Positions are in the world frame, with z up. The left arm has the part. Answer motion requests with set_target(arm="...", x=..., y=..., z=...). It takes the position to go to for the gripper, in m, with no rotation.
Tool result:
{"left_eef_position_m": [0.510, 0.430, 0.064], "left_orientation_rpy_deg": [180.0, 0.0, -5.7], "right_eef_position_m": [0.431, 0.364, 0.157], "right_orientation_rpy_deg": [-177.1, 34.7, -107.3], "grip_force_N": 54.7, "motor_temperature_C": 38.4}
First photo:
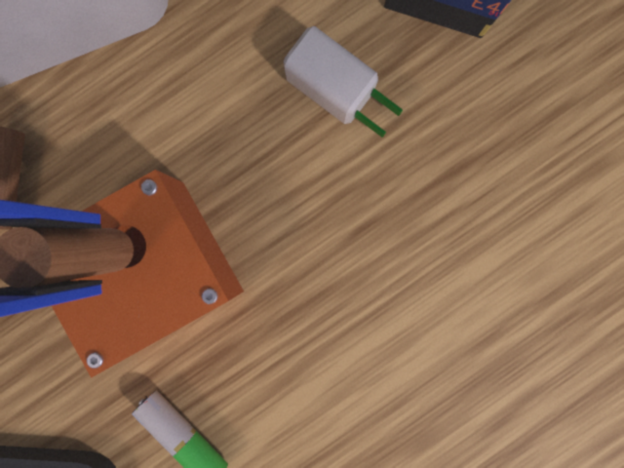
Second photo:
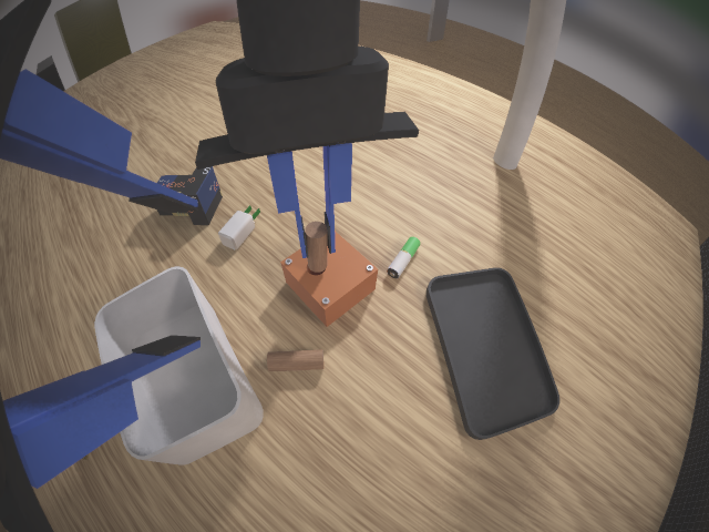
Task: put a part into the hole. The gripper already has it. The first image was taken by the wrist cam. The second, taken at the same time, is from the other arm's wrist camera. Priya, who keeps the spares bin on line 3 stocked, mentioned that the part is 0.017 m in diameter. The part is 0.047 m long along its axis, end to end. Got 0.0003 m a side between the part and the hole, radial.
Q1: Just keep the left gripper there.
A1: set_target(arm="left", x=0.510, y=0.430, z=0.064)

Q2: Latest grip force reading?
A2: 54.7 N
